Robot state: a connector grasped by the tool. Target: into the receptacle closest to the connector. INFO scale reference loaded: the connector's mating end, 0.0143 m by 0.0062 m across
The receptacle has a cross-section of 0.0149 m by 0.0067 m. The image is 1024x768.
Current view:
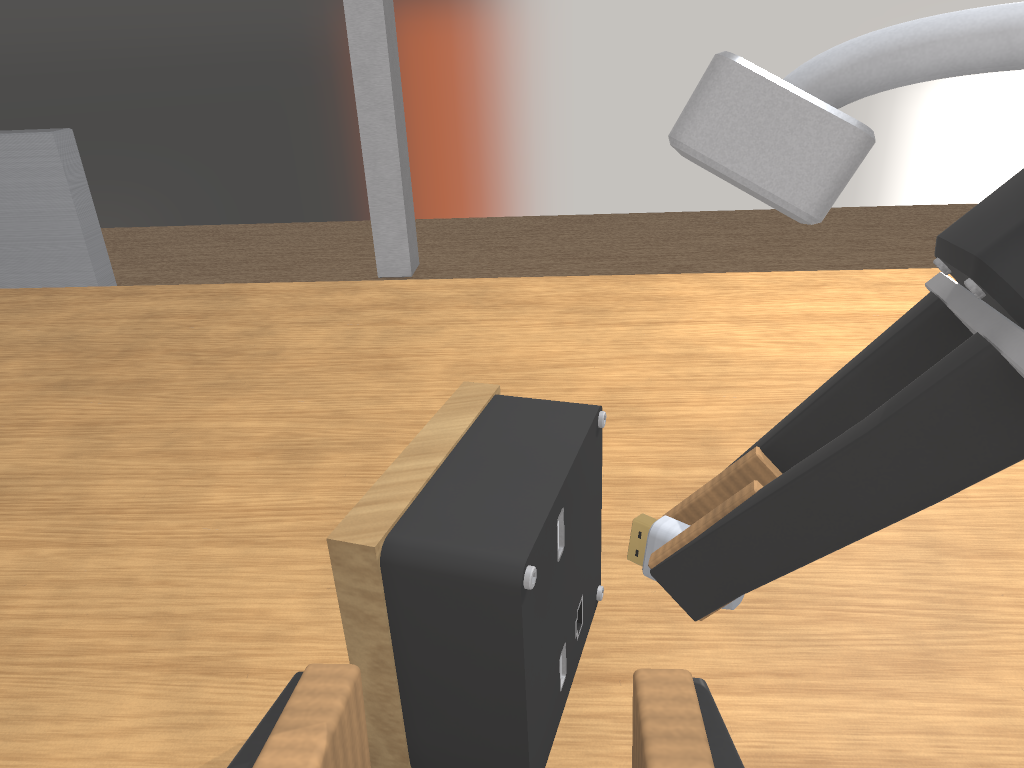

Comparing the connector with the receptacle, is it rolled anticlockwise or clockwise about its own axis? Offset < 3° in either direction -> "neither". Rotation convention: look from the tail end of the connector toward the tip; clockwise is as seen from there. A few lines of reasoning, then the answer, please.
Across its tip, its midline runs from (631, 556) to (637, 515)
Matched to the receptacle, that would run from (633, 554) to (635, 517)
So it's rolled about 9° clockwise
Answer: clockwise
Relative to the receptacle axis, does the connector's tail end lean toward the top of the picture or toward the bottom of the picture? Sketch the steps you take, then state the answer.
Tip at (634, 536)
10 mm back along its center line: (663, 549)
If it were straight, that would be at (667, 541)
The difference has a component of 8.4 px toward the bottom of the picture
At about 3.38 px/mm, that's 8.4 / 3.38 = 2.5 mm
Its tail end leans asin(2.5 / 10) = 14° that way, so its tip points toward the top of the picture
Answer: down
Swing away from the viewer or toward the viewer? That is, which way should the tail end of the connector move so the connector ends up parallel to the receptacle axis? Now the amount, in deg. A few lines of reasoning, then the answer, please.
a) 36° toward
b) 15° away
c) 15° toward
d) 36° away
If it were straight, the connector would be seen about 83° from end-on
It's seen about 68° from end-on
Its tail end leans 83 - 68 = 15° toward the viewer, so its tip points away from the viewer
Answer: b
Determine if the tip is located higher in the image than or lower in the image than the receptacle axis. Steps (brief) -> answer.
Tip at (634, 536), receptacle at (560, 534)
Gap along the axis ≈ 23.0 mm
Pushed straight in, it lands at (561, 524)
Its miss has a component of 10.1 px toward the top of the picture
Scale that way ≈ 3.22 px/mm
Offset = 10.1 / 3.22 = 3.1 mm
Answer: higher
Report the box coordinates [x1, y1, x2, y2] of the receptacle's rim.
[557, 509, 563, 560]
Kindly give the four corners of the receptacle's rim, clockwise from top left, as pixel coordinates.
(563, 509), (563, 547), (558, 560), (557, 521)
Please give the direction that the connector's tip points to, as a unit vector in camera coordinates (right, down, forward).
[-0.77, -0.28, 0.57]
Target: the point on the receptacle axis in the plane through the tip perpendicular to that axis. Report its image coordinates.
(633, 546)
